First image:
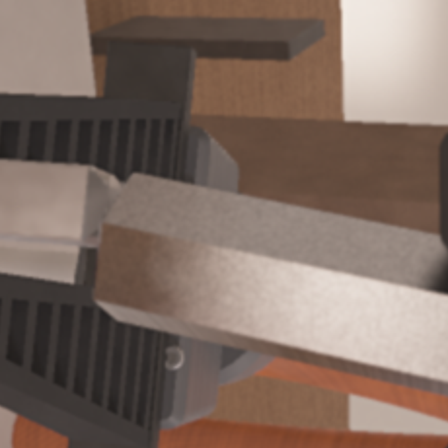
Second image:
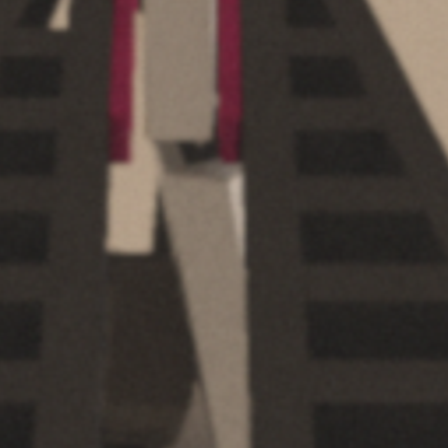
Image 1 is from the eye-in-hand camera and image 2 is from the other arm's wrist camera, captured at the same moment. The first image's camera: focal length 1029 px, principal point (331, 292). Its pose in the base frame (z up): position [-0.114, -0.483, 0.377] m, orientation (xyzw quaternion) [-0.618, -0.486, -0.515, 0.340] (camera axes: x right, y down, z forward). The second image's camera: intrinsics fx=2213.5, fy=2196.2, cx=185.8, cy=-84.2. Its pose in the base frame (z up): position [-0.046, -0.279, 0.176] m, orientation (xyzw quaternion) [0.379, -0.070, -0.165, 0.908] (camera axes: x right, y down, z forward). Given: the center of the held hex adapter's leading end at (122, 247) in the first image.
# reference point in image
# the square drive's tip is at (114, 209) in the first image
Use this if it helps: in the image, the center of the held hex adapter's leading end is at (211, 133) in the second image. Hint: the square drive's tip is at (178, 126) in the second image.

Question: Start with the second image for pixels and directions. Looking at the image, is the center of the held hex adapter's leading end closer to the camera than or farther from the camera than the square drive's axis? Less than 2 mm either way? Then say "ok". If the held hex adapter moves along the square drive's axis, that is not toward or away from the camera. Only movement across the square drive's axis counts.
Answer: ok

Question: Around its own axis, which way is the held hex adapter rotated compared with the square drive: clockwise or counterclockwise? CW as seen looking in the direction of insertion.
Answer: Clockwise

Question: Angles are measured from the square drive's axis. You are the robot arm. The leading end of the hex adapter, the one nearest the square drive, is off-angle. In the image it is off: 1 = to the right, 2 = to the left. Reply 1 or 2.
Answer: 2

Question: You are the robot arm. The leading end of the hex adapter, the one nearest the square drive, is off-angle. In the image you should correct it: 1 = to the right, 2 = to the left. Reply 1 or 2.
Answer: 1
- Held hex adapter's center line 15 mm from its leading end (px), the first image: (292, 284)
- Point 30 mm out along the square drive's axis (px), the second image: (179, 328)
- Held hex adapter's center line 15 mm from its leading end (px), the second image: (229, 237)
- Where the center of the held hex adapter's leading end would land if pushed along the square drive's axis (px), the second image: (211, 126)
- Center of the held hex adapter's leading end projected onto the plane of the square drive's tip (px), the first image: (110, 246)

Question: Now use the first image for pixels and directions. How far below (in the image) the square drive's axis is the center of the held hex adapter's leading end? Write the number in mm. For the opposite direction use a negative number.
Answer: 3.1

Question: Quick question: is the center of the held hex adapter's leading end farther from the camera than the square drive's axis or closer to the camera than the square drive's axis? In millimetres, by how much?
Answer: 0.3 mm closer

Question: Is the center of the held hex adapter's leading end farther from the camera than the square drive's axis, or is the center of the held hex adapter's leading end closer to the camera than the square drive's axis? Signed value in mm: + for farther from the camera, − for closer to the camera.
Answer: -0.3

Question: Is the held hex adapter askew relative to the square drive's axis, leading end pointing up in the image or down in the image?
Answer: Up
